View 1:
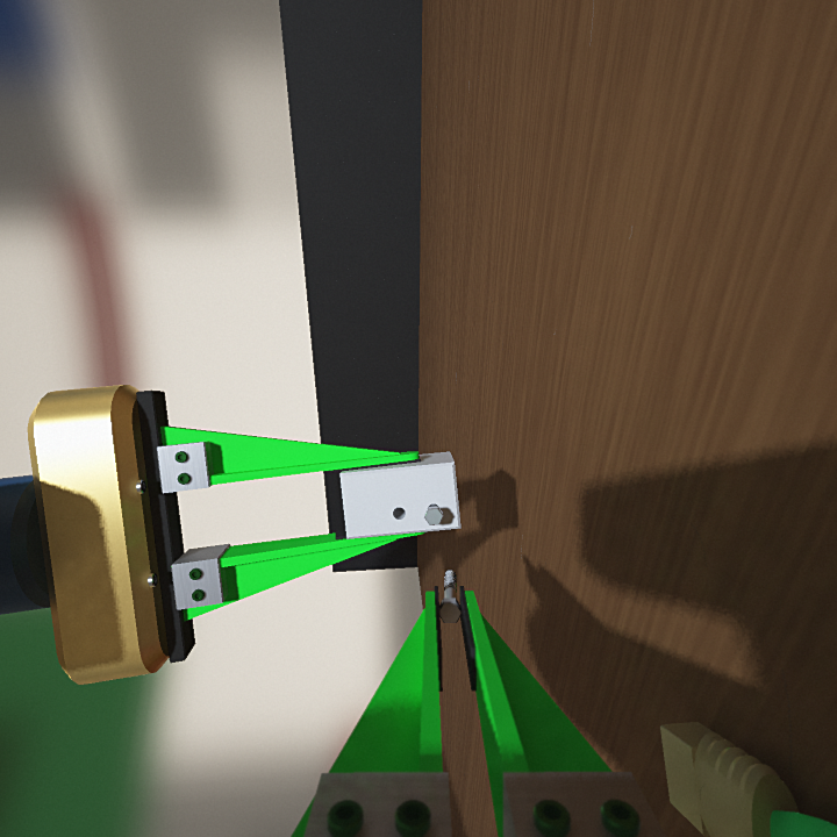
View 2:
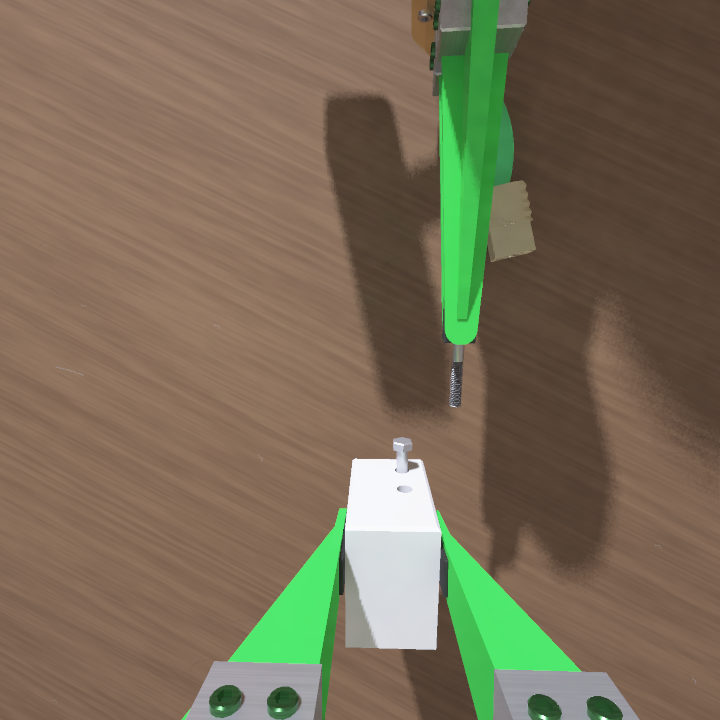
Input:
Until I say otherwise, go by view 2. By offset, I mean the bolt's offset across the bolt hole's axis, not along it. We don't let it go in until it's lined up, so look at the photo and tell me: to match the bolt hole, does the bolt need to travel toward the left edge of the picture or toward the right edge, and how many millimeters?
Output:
Toward the left edge, 15 mm
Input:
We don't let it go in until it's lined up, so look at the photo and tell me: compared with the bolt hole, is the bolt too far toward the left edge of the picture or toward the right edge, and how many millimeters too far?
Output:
Toward the right edge, 15 mm
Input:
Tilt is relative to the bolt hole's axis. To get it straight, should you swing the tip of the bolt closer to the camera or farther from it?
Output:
closer
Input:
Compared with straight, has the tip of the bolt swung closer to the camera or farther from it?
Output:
farther
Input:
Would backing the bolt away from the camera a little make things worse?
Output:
Yes
